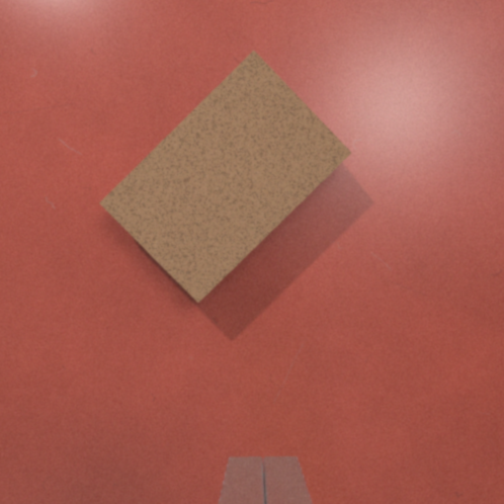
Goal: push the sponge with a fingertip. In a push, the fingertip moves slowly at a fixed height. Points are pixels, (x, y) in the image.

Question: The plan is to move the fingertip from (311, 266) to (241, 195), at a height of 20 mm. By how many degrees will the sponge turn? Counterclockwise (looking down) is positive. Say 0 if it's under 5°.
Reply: 0
